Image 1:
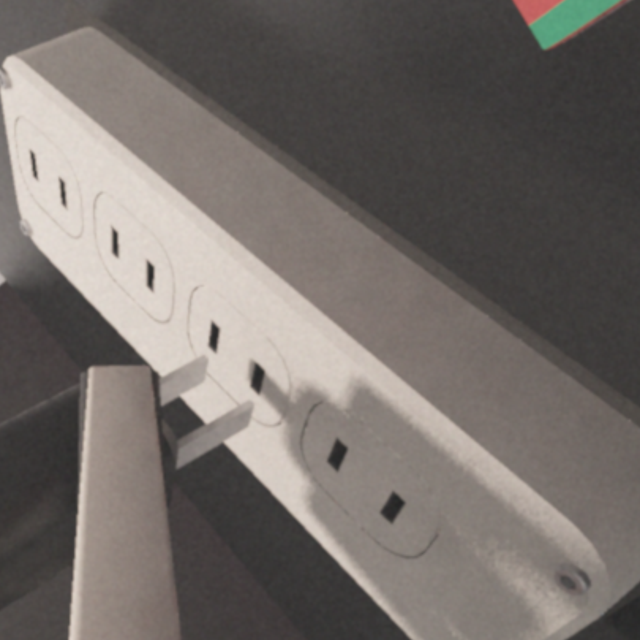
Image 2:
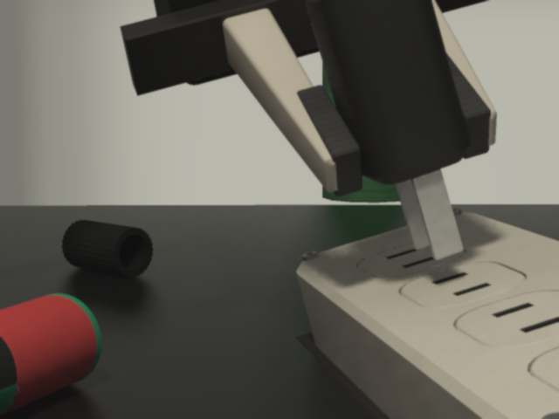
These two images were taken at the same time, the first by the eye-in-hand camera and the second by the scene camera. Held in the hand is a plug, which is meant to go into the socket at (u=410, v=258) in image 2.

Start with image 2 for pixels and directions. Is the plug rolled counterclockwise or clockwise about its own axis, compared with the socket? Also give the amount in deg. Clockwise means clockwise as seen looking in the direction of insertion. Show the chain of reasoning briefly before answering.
Across its tip, its midline runs from (425, 255) to (451, 245)
Matched to the socket, that would run from (425, 255) to (451, 245)
So it's rolled about 0°
Answer: 0°
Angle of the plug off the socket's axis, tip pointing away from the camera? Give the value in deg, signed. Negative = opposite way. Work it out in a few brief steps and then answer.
If it were straight, the plug would be seen about 76° from end-on
It's seen about 75° from end-on
Its rear end leans 76 - 75 = 1° toward the camera, so its tip points away from the camera
Answer: 1
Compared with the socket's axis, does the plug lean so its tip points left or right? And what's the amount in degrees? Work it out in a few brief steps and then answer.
Tip at (438, 250)
50 mm back along its center line: (373, 23)
If it were straight, that would be at (383, 20)
The difference has a component of 10.1 px left
At about 4.9 px/mm, that's 10.1 / 4.9 = 2.1 mm
Its rear end leans asin(2.1 / 50) = 2° that way, so its tip points right
Answer: 2° right
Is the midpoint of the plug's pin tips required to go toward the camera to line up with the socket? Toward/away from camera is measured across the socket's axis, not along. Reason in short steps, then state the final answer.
Image 2: tip at (438, 250), socket at (410, 258)
Image 1: tip at (227, 389), socket at (364, 480)
Let g be the gap along the axis, d the offset away from image 2's camera, and s the offset to the right in image 2
s ≈ 6.6 mm
In image 2 it looks 0.2 mm out along the axis: 0.97 g + 0.24 d = 0.2
In image 1 it looks -27.1 mm across the axis (down is positive): 1.0 d - 0.02 s = -27.1
Solving: g = 6.9 mm, d = -27.0 mm
Answer: no
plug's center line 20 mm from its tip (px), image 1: (138, 439)
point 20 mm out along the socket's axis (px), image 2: (390, 177)
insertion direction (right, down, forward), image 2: [0.25, 0.95, 0.17]
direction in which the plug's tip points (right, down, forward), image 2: [0.29, 0.94, 0.18]
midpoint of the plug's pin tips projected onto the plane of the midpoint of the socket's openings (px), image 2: (445, 280)
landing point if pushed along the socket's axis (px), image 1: (256, 372)
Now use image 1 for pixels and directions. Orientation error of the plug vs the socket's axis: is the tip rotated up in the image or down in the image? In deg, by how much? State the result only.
1° down
